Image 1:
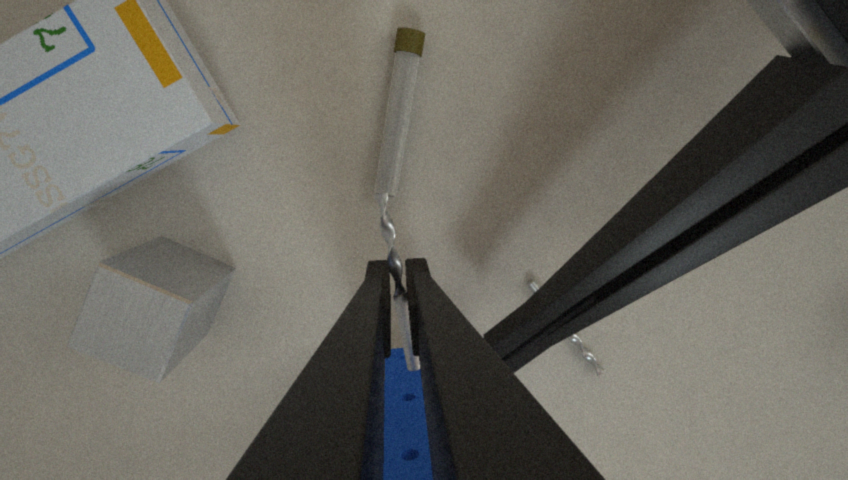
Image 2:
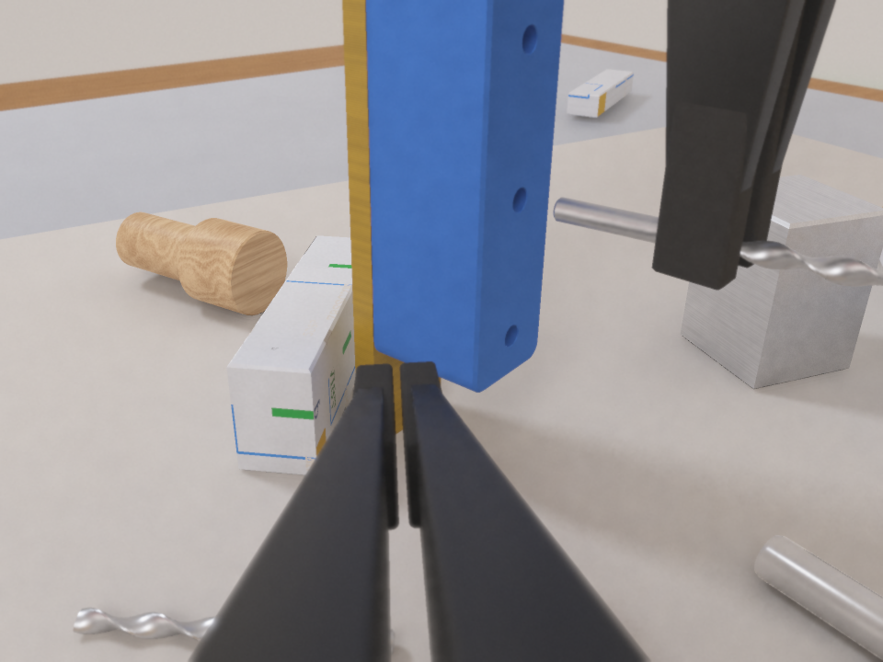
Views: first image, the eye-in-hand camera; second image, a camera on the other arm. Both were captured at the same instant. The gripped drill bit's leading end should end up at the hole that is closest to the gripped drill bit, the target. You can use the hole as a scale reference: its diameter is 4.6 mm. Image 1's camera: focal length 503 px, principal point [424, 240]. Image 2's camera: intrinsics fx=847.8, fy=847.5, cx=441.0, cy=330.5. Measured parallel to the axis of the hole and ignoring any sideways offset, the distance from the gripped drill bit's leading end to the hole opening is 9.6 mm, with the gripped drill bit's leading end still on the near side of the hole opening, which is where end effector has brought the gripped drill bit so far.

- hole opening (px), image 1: [408, 396]
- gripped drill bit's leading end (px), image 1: [414, 368]
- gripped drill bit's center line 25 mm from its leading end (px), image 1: [399, 289]
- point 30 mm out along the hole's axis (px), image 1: [398, 302]
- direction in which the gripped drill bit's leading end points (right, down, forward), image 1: [0.17, 0.96, 0.20]
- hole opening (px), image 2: [520, 200]
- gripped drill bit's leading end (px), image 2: [557, 208]
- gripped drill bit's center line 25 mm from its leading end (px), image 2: [698, 239]
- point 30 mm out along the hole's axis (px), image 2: [672, 239]
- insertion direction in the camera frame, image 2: [-0.79, -0.30, 0.54]
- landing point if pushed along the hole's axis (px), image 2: [511, 196]
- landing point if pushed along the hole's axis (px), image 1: [417, 398]

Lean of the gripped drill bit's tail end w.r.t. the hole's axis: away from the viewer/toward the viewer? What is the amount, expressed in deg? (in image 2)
5° away

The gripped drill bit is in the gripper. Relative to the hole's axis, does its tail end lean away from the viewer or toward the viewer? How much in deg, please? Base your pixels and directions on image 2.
5° away

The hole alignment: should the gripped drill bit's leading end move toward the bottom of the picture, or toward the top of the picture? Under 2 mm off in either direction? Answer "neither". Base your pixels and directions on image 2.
neither

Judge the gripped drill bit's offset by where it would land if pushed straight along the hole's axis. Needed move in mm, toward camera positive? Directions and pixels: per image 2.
-3 mm

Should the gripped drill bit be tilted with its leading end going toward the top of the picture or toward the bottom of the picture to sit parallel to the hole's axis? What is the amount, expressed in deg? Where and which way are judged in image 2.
2° up

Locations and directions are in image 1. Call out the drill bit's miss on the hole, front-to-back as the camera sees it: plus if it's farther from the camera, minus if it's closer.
-1 mm

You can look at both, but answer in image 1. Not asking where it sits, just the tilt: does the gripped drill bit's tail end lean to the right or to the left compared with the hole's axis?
left

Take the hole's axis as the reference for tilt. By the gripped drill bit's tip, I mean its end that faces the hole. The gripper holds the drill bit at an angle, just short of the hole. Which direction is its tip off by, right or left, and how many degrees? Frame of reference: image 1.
Right, 5 degrees
